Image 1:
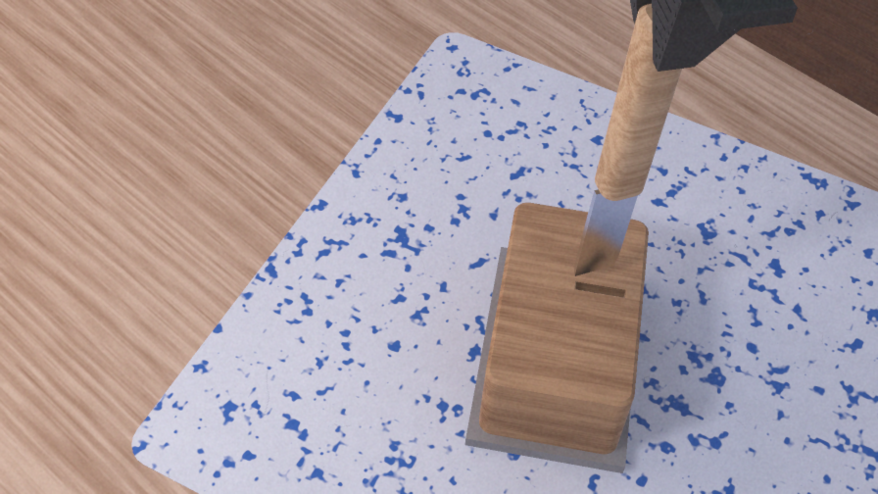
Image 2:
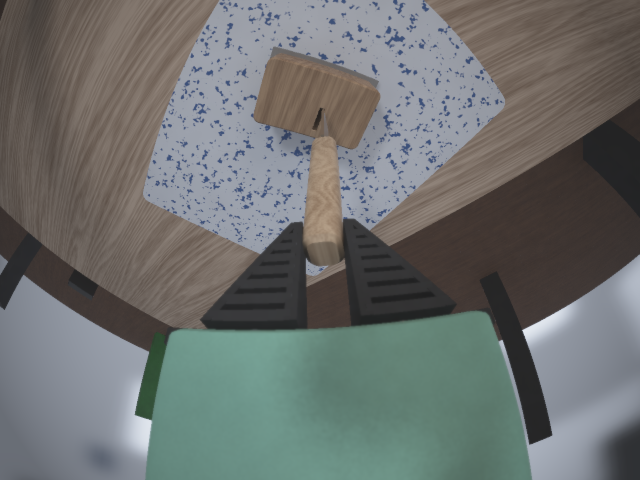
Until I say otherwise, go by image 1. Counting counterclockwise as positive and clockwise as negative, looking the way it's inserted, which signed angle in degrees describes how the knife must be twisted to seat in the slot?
-30°
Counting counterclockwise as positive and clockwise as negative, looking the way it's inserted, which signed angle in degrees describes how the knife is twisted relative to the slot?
30°
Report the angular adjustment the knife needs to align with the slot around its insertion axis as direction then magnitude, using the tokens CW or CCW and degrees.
CW 30
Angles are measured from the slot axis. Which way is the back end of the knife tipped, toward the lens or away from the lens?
Toward the lens
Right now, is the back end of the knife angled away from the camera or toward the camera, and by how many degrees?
Toward the camera, 2 degrees
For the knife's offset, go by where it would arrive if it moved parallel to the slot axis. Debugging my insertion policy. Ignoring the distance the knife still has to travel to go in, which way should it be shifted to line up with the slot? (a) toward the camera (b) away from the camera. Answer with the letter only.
a
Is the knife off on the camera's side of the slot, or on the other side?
the other side
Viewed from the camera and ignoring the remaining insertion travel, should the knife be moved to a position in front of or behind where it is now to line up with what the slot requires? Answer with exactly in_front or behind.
in_front
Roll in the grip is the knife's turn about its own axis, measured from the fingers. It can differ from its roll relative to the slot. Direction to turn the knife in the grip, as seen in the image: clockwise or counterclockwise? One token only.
clockwise
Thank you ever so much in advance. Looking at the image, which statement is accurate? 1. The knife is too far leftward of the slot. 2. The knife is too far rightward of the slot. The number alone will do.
1
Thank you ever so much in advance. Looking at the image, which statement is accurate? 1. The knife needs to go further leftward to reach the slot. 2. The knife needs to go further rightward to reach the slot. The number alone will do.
2
